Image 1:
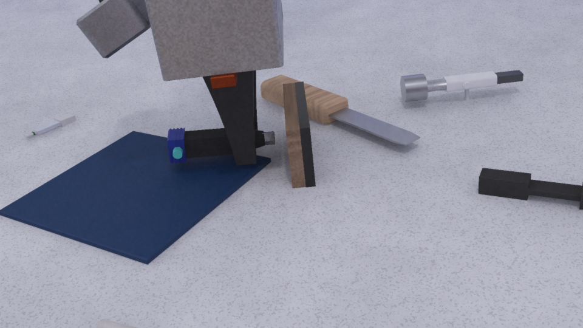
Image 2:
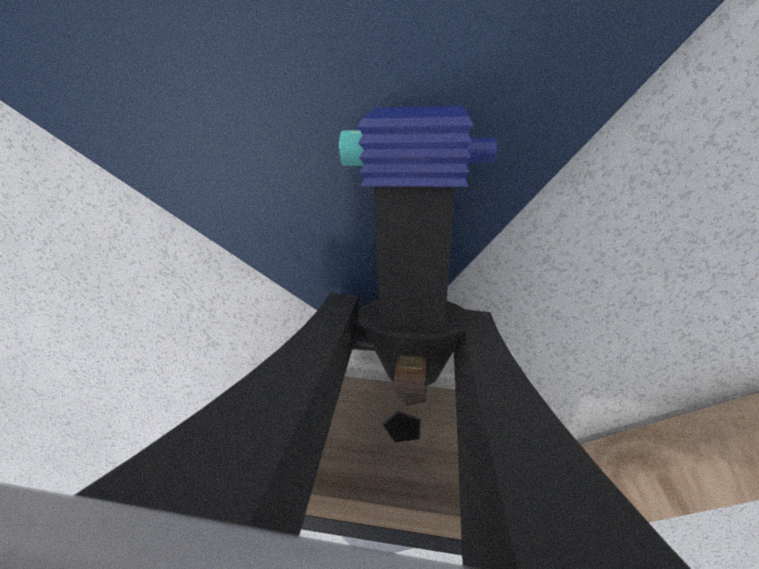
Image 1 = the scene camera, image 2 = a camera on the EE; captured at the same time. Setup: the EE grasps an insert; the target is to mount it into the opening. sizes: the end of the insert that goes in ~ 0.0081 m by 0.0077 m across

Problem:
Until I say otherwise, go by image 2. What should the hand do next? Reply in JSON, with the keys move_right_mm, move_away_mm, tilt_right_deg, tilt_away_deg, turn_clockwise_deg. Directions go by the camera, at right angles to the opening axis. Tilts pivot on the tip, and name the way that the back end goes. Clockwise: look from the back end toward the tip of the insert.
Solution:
{"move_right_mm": -1.4, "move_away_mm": -3.2, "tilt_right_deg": 4, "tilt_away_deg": 4, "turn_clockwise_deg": 0}
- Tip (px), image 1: (274, 137)
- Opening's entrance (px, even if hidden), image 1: (287, 132)
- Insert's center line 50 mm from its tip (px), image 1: (190, 144)
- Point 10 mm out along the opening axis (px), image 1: (270, 133)
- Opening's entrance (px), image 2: (403, 426)
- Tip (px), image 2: (412, 393)
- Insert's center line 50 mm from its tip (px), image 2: (415, 189)
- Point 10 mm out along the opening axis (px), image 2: (406, 396)
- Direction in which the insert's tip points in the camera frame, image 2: [0.03, 0.86, 0.51]
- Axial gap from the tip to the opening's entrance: 8 mm
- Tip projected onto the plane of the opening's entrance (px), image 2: (409, 417)
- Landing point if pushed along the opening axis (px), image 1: (287, 135)
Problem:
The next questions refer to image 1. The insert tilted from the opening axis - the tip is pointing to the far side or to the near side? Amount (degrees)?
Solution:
Far side, 5°
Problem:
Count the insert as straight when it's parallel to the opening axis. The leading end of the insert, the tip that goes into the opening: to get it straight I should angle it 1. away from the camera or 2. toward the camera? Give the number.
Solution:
2
